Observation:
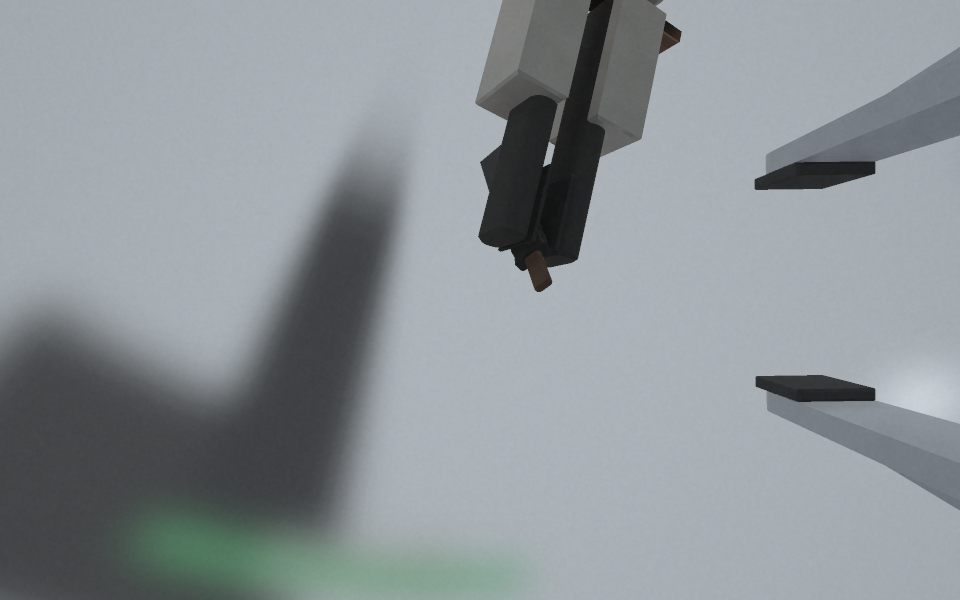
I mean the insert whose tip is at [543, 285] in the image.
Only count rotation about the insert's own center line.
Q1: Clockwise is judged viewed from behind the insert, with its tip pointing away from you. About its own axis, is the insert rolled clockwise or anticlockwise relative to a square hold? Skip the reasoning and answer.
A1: anticlockwise

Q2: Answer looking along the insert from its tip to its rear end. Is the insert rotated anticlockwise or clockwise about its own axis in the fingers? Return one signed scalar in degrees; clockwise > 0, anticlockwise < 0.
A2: 19.6

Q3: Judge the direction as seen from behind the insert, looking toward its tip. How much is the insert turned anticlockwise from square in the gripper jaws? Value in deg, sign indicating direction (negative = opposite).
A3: 19.6
